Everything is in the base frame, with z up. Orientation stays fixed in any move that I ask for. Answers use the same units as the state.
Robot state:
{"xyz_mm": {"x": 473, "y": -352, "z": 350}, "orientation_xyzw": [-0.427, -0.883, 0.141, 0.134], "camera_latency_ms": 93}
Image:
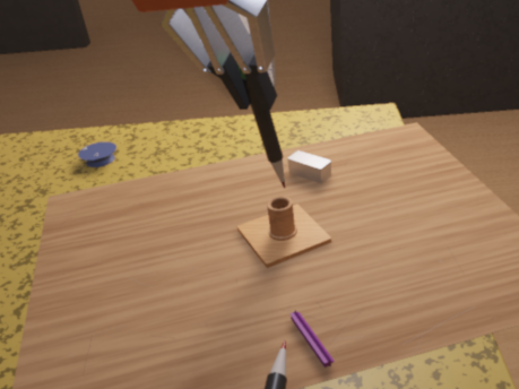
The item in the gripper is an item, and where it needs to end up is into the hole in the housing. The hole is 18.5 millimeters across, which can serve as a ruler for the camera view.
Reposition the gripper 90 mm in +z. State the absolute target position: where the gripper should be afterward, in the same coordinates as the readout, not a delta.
{"x": 473, "y": -352, "z": 440}
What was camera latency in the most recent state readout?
93 ms
